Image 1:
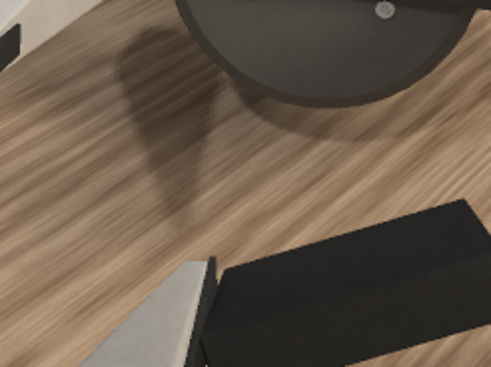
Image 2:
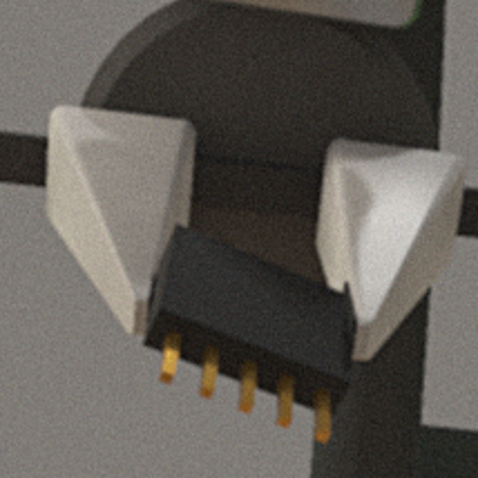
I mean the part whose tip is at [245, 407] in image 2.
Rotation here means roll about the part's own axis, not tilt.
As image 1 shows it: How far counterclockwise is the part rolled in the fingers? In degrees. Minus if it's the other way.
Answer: 18

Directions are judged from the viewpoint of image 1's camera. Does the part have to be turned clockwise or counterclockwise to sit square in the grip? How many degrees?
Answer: 18° clockwise
